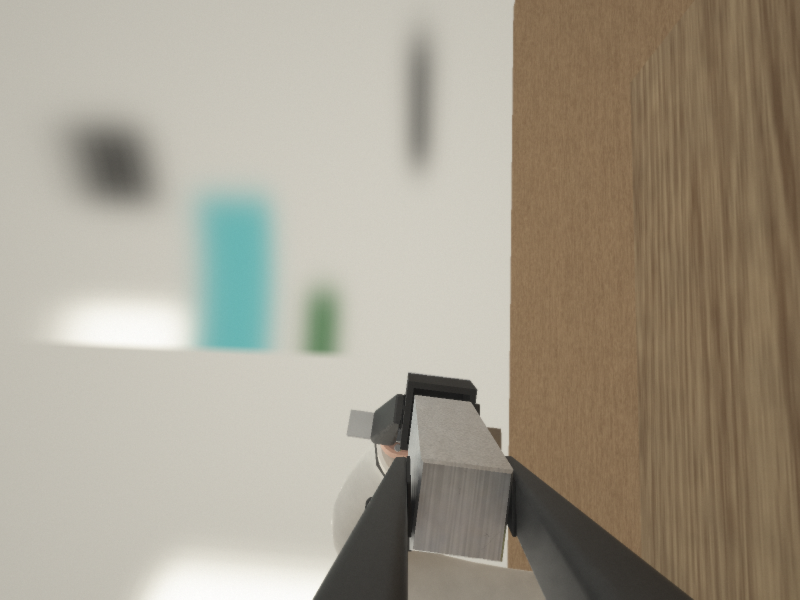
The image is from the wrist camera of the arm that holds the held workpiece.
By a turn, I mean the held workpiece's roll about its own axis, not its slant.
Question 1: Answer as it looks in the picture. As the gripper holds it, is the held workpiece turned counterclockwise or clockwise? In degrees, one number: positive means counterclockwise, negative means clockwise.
-8
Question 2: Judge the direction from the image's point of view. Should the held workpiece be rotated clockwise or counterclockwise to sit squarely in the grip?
Counterclockwise
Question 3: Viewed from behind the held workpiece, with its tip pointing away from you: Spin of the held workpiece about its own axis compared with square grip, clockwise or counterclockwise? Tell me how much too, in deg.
8° clockwise
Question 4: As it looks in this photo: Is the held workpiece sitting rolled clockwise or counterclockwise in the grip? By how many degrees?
8° clockwise
